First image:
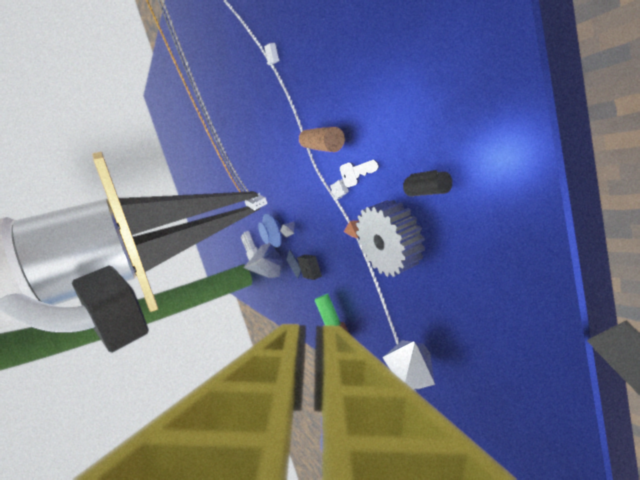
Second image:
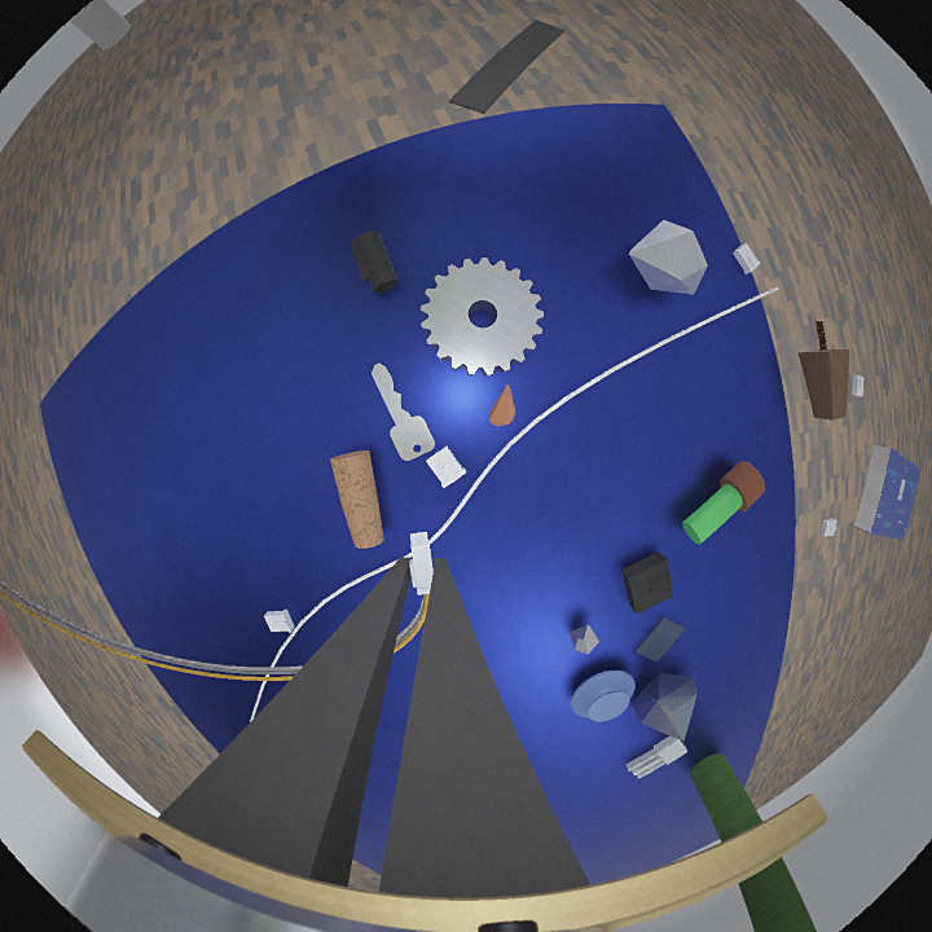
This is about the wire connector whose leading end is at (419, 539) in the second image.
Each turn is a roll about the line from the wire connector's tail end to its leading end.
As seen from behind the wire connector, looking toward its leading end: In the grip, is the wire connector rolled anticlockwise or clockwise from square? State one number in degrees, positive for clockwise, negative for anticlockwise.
+9
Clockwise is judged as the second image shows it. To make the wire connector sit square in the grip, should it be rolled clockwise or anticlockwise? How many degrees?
9° clockwise
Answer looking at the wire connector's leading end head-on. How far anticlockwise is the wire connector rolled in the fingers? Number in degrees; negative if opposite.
+9
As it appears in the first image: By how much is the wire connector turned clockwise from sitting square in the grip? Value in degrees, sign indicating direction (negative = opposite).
-9
